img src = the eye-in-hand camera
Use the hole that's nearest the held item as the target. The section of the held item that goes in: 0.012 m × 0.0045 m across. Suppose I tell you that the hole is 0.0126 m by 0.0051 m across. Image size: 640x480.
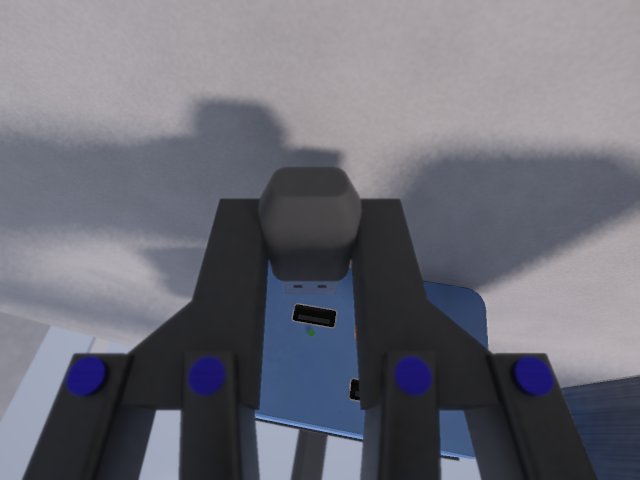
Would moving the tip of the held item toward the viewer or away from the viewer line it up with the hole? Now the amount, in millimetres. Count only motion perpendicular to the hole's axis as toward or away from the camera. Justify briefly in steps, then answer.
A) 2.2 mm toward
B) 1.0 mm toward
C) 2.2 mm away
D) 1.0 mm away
Tip at (309,286), hole at (314,315)
Gap along the axis ≈ 27.1 mm
Pushed straight in, it lands at (309,318)
Its miss has a component of 3.4 px toward the viewer
Scale that way ≈ 3.27 px/mm
Offset = 3.4 / 3.27 = 1.0 mm
Final answer: D
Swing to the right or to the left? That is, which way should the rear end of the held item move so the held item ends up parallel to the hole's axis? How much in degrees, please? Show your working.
Tip at (309,286)
30 mm back along its center line: (309,220)
If it were straight, that would be at (309,220)
The difference has a component of 0.0 px to the left
At about 6.12 px/mm, that's 0.0 / 6.12 = 0.0 mm
Its rear end leans asin(0.0 / 30) = 0° that way
Final answer: 0 deg
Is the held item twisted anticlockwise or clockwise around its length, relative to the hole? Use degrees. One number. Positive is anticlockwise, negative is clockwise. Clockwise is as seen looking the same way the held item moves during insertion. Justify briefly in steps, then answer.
Across its tip, its midline runs from (284,286) to (335,286)
Matched to the hole, that would run from (285,282) to (335,290)
So it's rolled about 10° anticlockwise
Final answer: +10
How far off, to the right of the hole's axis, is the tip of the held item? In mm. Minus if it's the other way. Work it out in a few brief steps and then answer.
Tip at (309,286), hole at (314,315)
Gap along the axis ≈ 27.1 mm
Pushed straight in, it lands at (309,318)
Its miss has a component of 4.5 px to the left
Scale that way ≈ 3.32 px/mm
Offset = 4.5 / 3.32 = 1.4 mm
Final answer: -1.4
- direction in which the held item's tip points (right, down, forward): [0.00, 0.49, 0.87]
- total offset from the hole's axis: 1.7 mm
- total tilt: 0 deg
